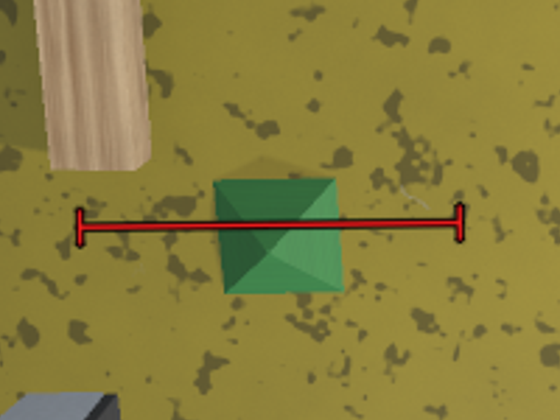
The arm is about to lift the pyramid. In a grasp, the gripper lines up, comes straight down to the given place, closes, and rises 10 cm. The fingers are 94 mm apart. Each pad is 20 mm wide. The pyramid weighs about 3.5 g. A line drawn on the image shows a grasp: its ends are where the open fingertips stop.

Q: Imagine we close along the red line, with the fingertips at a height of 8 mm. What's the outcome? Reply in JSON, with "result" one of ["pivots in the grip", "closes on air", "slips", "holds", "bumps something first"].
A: {"result": "slips"}
